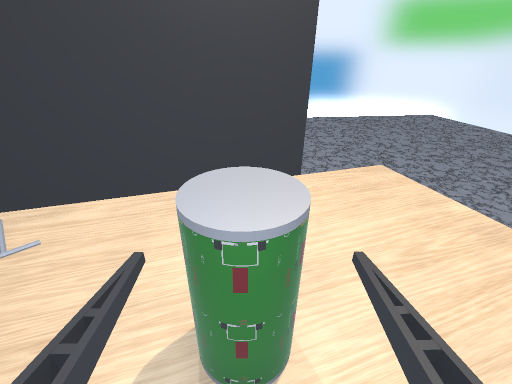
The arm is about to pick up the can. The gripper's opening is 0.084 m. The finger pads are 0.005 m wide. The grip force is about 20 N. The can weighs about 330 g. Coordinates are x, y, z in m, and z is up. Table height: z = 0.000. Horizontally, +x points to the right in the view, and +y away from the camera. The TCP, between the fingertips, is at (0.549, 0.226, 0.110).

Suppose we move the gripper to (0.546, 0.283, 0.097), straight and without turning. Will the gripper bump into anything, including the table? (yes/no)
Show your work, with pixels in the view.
Path of the gripper's tip: (249, 256) to (246, 209)
Height above the table: 0.110 m to 0.097 m
Nothing is in the way.
Answer: no

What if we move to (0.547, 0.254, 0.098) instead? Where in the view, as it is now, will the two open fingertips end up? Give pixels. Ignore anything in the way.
(167, 236) and (327, 236)

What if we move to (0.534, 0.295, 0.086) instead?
(168, 213) and (290, 213)

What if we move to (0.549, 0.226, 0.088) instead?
(154, 294) and (343, 293)

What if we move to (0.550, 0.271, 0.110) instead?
(179, 200) and (328, 201)
